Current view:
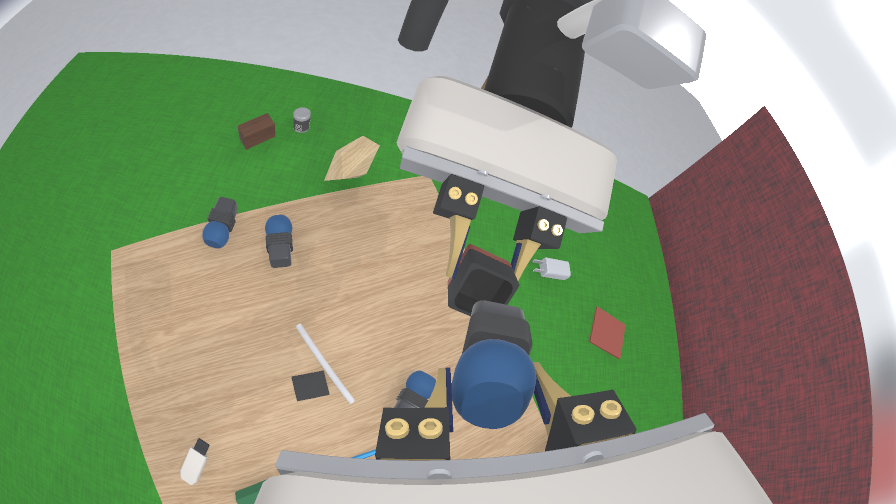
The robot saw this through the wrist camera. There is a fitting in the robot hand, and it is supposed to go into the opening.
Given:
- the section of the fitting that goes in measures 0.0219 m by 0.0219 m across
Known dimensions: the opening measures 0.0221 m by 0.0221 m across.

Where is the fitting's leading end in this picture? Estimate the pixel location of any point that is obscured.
(494, 324)
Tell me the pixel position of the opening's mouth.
(483, 295)
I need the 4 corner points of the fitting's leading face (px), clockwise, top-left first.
(475, 298), (524, 308), (512, 349), (466, 340)
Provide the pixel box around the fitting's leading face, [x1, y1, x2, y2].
[466, 298, 524, 349]
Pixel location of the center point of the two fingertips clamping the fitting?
(489, 369)
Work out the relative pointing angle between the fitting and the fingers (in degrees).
9
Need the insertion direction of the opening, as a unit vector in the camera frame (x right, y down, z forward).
[0.01, -0.37, 0.93]
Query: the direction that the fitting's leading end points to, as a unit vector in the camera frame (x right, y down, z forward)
[0.15, -0.30, 0.94]
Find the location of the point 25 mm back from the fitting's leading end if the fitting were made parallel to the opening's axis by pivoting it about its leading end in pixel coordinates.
(503, 362)
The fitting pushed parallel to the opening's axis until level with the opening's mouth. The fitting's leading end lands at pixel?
(490, 306)
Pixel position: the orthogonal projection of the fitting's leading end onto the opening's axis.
(487, 313)
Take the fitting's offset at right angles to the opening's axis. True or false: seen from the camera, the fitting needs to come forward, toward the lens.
True
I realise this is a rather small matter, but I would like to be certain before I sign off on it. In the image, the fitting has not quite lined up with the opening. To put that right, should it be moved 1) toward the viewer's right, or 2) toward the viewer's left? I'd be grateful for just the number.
2
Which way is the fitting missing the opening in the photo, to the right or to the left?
It's missing it to the right.
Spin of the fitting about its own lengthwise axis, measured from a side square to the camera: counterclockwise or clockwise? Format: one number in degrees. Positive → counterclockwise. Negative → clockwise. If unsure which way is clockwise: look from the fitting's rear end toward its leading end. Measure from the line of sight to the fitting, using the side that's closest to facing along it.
-12
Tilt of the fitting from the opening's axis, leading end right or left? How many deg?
7 degrees right
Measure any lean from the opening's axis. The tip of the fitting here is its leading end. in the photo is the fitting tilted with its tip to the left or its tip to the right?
right
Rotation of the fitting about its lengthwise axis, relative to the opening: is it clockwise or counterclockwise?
counterclockwise
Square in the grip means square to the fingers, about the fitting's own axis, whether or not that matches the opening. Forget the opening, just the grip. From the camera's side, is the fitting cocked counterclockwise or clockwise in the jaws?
clockwise
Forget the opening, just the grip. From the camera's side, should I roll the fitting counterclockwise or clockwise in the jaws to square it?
counterclockwise
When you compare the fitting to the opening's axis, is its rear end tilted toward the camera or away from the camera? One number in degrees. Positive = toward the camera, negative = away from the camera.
6
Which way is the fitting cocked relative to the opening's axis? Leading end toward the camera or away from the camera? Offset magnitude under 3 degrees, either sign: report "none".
away
